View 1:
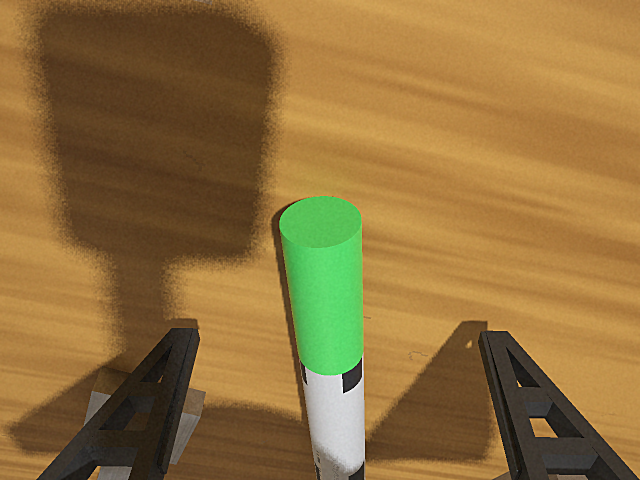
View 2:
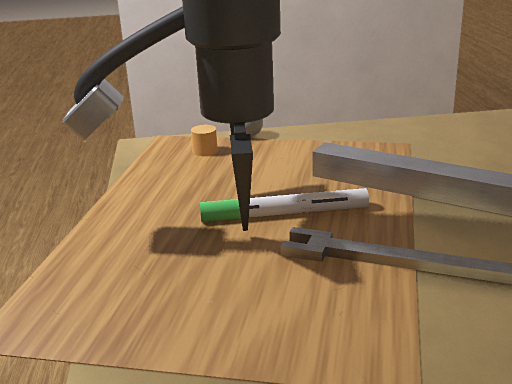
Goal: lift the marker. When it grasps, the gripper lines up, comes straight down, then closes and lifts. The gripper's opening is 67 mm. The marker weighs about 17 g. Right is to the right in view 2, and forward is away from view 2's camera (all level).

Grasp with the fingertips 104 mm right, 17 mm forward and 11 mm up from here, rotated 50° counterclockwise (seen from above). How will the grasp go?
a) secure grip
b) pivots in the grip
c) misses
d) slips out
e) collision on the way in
c
